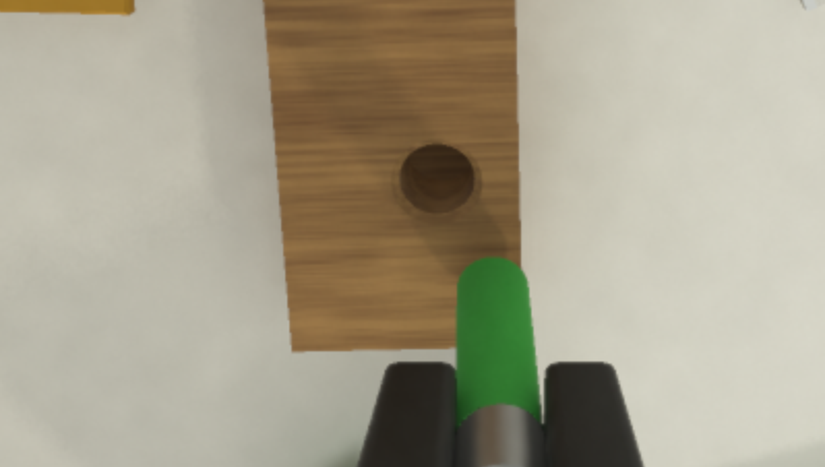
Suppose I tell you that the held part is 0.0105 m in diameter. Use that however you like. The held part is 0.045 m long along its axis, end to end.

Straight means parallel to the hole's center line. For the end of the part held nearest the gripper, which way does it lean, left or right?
right

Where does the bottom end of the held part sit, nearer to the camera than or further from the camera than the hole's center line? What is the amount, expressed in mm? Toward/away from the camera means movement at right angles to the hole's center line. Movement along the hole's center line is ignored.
14.7 mm further

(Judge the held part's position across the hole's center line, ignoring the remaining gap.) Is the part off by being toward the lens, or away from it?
Away from the lens, 14.7 mm.

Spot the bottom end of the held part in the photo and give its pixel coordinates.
x=492, y=287

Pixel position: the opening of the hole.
x=436, y=182

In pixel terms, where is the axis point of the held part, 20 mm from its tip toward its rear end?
x=496, y=371

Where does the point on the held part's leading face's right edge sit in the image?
x=527, y=289

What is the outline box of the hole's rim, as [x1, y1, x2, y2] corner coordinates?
[398, 147, 474, 217]

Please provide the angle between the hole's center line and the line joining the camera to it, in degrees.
25

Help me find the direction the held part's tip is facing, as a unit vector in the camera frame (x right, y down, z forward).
[-0.03, -0.26, 0.96]

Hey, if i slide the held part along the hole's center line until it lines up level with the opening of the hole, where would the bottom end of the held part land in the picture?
x=492, y=277
